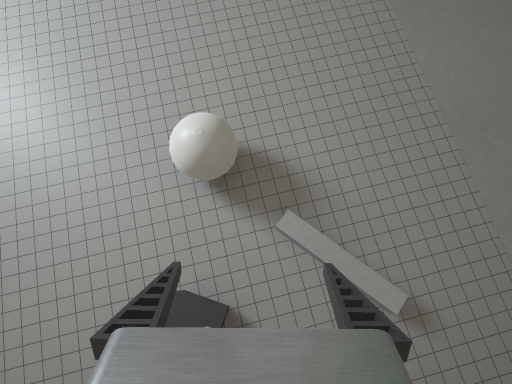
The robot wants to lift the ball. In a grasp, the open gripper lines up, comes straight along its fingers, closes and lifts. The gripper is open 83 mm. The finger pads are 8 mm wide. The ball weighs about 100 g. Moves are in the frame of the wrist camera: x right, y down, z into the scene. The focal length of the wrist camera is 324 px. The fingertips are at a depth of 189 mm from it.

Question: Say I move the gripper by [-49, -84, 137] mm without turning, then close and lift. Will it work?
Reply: Yes

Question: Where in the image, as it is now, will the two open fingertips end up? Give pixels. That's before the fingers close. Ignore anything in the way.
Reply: [163, 151] and [246, 152]

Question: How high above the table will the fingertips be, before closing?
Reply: 36 mm
